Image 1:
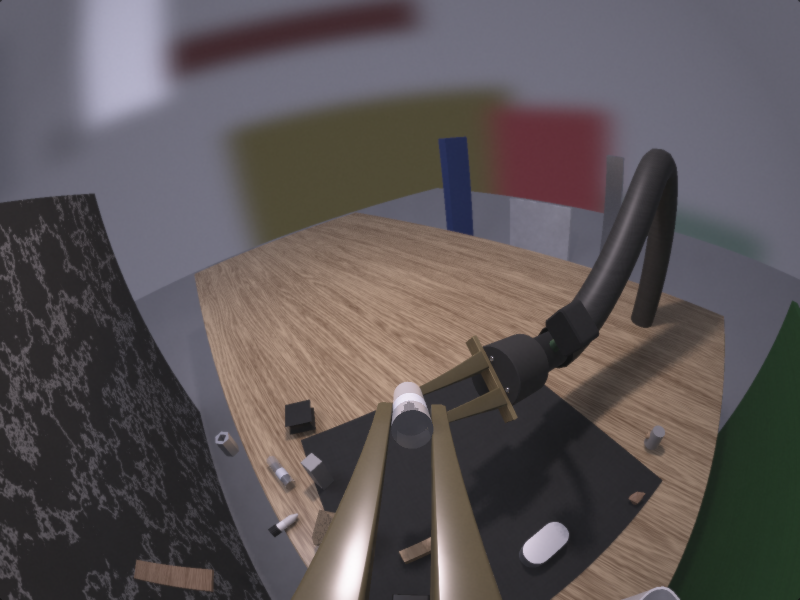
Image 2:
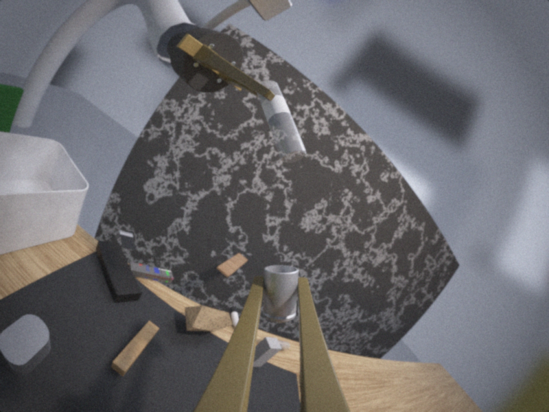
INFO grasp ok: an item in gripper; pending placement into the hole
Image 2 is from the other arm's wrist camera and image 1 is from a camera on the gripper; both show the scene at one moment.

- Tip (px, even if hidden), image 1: [407, 395]
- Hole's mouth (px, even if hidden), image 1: [409, 413]
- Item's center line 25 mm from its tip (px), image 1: [409, 406]
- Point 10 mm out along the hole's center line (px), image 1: [408, 412]
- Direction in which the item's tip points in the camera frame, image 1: [0.00, 0.08, 1.00]
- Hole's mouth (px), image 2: [281, 268]
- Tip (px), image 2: [294, 157]
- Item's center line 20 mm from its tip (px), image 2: [284, 131]
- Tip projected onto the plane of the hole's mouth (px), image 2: [290, 270]
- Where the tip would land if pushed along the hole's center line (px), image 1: [408, 406]
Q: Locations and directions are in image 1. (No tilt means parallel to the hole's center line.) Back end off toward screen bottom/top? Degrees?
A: Toward screen bottom, 20°
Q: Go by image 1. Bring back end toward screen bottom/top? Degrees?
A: Toward screen top, 20°
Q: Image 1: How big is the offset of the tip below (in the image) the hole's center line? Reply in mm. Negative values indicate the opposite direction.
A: -5.8
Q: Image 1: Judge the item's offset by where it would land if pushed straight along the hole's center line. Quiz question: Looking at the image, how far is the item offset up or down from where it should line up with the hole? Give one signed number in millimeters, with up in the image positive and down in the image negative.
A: +5.8 mm
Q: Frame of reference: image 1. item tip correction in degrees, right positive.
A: 2
